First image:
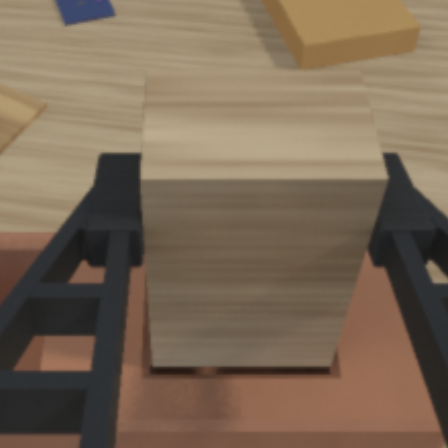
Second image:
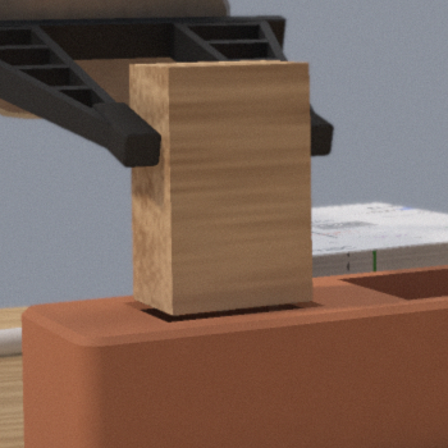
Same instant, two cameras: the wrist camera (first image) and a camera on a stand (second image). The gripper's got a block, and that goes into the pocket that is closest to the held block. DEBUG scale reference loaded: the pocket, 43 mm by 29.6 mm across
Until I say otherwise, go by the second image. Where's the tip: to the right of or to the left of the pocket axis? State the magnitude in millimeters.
0.1 mm left

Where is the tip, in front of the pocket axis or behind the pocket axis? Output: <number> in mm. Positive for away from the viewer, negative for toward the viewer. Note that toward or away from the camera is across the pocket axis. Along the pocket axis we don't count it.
0.0

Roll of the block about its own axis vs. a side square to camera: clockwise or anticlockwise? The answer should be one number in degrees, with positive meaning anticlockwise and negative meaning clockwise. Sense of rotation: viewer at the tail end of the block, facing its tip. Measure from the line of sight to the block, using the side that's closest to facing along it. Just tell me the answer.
24

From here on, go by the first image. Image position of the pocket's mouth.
(237, 316)

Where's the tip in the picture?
(238, 314)

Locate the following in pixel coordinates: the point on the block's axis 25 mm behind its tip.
(244, 254)

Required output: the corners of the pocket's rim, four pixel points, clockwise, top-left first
(153, 267), (316, 267), (331, 370), (149, 370)

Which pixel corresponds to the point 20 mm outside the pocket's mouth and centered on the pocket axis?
(242, 270)

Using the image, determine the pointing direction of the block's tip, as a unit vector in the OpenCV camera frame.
[0.00, 0.67, 0.75]

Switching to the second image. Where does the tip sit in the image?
(222, 300)

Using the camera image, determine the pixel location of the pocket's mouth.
(223, 304)

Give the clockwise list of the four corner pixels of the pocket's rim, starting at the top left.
(131, 303), (269, 289), (316, 305), (172, 320)

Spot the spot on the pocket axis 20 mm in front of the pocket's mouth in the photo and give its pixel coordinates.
(221, 232)

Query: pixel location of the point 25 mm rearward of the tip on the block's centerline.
(220, 211)

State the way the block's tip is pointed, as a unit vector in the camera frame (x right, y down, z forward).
[0.02, 1.00, 0.03]

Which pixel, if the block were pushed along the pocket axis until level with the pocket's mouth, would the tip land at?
(222, 304)

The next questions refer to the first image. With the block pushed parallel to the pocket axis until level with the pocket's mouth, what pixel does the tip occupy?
(238, 316)

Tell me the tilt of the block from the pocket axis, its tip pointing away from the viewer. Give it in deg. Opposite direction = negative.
0
